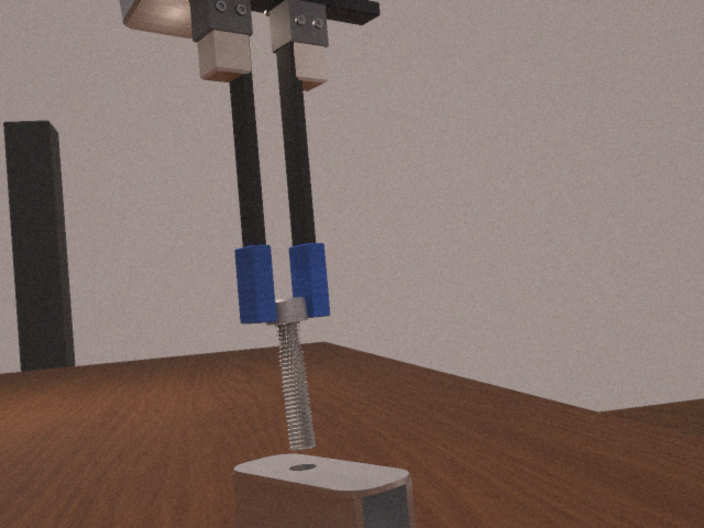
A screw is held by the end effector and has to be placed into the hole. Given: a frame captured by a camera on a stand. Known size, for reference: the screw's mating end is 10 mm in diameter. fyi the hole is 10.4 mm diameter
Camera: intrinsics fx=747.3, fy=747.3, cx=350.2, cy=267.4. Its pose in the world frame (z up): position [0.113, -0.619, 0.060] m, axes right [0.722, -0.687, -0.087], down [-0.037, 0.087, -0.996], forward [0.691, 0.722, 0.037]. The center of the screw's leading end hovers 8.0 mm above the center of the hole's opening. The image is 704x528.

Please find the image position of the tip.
(303, 447)

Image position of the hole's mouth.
(302, 467)

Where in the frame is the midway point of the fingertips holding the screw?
(286, 319)

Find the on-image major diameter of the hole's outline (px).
28 px

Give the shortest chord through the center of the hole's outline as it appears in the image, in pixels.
6 px

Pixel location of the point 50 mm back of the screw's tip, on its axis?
(286, 312)

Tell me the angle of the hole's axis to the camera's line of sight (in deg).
78°

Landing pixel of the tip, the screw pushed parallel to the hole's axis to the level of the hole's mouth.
(304, 469)

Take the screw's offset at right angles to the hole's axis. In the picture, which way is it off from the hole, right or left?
right

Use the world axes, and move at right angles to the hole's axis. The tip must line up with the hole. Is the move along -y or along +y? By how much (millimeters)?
+y, 3.5 mm

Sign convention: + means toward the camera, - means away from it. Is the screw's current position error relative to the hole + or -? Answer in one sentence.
The error is +.

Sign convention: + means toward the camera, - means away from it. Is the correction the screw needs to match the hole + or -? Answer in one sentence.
The correction is -.

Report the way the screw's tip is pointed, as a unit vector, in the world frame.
[0.01, -0.05, -1.00]

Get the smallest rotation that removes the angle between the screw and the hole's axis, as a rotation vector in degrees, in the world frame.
[3, 1, 0]

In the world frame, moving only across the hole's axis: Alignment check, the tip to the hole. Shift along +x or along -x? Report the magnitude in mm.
+x, 1.9 mm

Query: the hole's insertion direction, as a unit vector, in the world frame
[0.00, 0.00, -1.00]

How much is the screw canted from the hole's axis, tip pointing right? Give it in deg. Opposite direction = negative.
2

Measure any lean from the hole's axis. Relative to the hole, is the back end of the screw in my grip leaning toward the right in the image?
No

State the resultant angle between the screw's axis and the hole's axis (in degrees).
3°
